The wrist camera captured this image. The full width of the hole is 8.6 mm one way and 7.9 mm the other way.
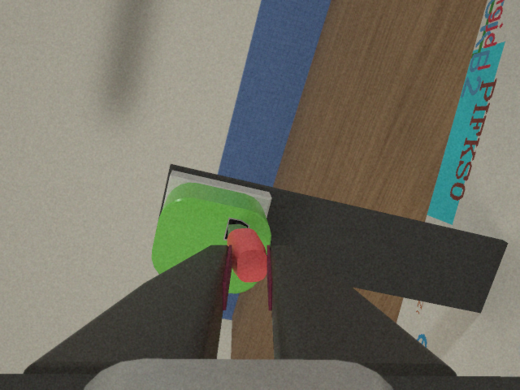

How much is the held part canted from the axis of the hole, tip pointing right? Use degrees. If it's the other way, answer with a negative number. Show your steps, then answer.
Tip at (237, 233)
30 mm back along its center line: (251, 264)
If it were straight, that would be at (240, 263)
The difference has a component of 10.5 px right
At about 3.01 px/mm, that's 10.5 / 3.01 = 3.5 mm
Its tail end leans asin(3.5 / 30) = 7° that way, so its tip points left
Answer: -7

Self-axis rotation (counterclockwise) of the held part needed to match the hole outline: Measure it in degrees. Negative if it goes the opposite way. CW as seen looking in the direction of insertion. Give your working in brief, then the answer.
Across its tip, its midline runs from (227, 234) to (246, 233)
Matched to the hole, that would run from (228, 232) to (246, 235)
So it's rolled about 14° counterclockwise
Answer: -14

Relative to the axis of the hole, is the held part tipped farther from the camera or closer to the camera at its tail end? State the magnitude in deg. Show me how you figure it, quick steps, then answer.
Tip at (237, 233)
30 mm back along its center line: (251, 264)
If it were straight, that would be at (240, 263)
The difference has a component of 3.6 px farther from the camera
At about 2.8 px/mm, that's 3.6 / 2.8 = 1.3 mm
Its tail end leans asin(1.3 / 30) = 2° that way, so its tip points closer to the camera
Answer: farther, 2°

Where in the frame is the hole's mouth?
(236, 230)

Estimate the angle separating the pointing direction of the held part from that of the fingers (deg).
12°

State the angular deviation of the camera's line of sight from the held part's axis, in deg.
23°

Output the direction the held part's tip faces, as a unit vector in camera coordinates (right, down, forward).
[-0.21, -0.27, 0.94]

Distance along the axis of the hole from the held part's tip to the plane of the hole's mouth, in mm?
2.8 mm

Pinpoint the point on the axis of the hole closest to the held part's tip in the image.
(237, 233)

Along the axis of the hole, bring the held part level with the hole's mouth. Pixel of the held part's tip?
(236, 231)
